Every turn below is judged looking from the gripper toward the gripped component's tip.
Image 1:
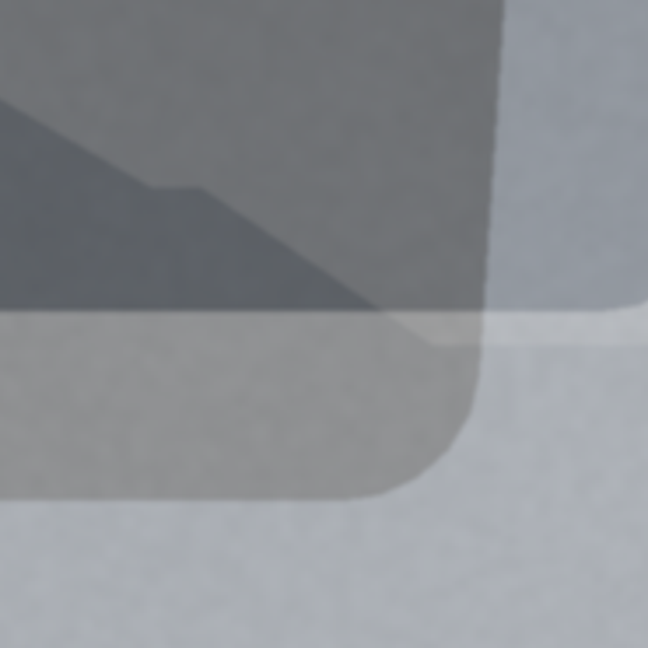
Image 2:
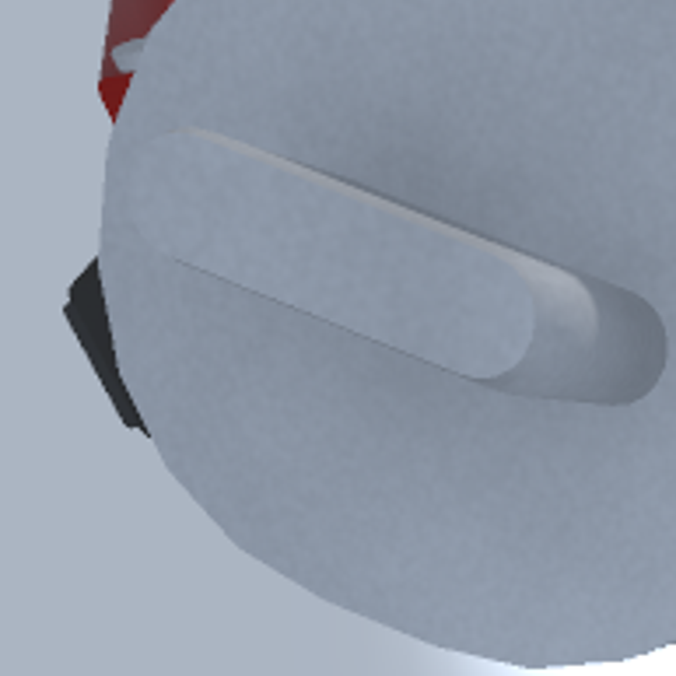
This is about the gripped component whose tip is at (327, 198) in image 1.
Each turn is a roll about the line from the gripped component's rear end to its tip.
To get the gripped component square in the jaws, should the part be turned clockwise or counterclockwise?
clockwise
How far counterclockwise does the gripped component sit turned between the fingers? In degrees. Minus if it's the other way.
27
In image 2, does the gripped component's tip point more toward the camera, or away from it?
toward
